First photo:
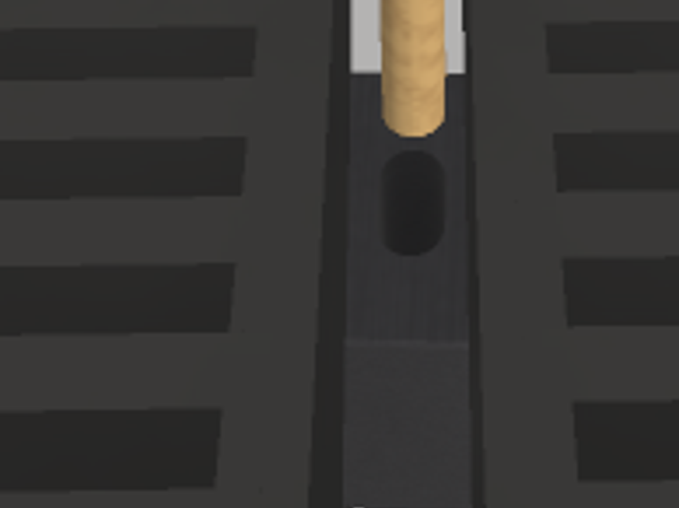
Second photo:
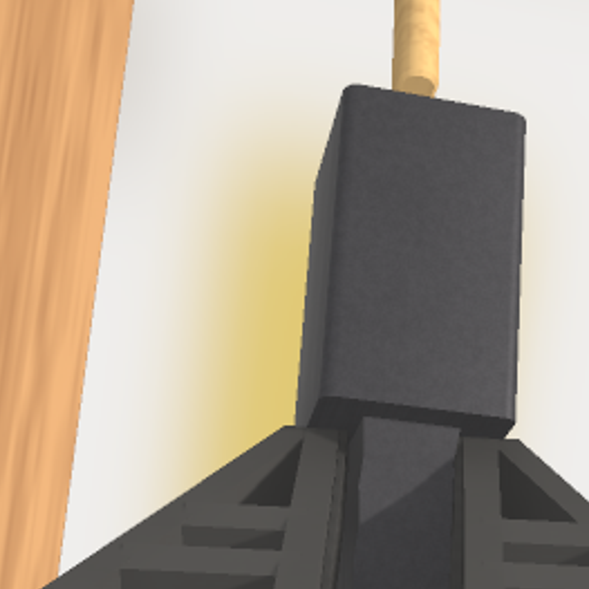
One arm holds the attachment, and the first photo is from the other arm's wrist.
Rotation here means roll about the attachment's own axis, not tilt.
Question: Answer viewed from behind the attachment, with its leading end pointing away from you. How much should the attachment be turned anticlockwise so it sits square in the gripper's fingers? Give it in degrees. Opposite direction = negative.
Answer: 11

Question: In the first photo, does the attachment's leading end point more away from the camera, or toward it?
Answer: toward

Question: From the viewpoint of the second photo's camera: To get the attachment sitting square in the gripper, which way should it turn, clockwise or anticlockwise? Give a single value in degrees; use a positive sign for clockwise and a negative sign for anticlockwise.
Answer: -11

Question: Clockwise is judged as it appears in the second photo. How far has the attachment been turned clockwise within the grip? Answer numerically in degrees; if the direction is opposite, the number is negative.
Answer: 11

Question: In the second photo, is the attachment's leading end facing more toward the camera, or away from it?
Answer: away
